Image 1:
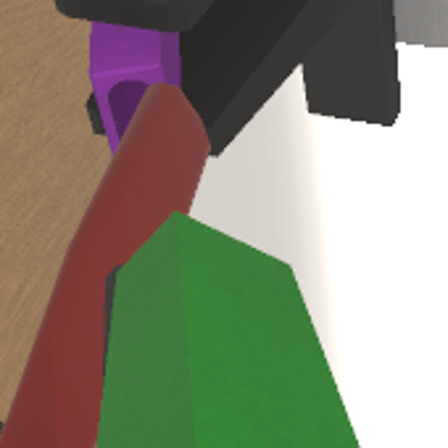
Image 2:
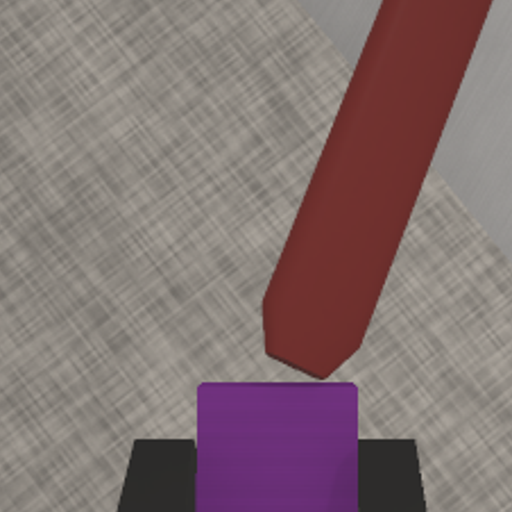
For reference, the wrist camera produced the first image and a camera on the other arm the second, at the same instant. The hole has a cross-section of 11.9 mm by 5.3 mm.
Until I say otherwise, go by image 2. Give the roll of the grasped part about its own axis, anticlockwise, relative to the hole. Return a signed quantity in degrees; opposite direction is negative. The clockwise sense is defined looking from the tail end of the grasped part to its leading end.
25
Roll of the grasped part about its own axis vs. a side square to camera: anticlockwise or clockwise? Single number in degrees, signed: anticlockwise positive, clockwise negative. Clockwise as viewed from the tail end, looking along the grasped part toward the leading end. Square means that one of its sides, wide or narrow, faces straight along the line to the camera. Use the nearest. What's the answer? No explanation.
20
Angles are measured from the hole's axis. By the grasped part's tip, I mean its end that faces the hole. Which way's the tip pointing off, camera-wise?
Toward the camera.
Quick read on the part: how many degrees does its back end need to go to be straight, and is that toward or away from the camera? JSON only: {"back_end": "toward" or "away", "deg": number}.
{"back_end": "toward", "deg": 6}
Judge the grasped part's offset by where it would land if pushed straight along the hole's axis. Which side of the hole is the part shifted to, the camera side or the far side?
The camera side, 6 mm.
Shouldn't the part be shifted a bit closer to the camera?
No
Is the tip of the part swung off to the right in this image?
No.
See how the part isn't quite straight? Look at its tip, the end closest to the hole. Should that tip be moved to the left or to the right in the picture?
Right
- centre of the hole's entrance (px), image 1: [137, 120]
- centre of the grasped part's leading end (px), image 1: [182, 109]
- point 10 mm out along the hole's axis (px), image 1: [137, 181]
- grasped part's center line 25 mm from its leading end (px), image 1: [143, 204]
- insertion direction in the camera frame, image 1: [-0.01, -0.70, 0.71]
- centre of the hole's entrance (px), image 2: [279, 385]
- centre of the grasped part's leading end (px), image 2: [295, 366]
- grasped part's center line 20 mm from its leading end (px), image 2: [373, 167]
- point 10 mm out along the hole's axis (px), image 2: [280, 280]
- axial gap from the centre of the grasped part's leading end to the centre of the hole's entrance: 1 mm
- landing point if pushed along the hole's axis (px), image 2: [295, 380]
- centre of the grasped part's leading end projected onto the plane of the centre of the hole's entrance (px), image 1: [182, 101]
